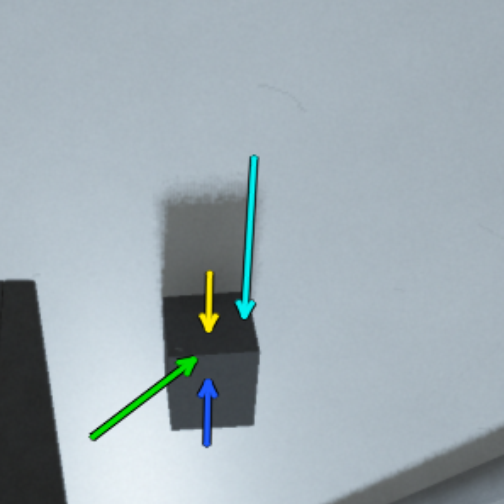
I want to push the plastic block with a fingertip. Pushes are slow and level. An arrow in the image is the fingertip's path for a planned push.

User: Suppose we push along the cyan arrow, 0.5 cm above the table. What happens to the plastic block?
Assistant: It slides, and turns clockwise by about 15° (seen from above).
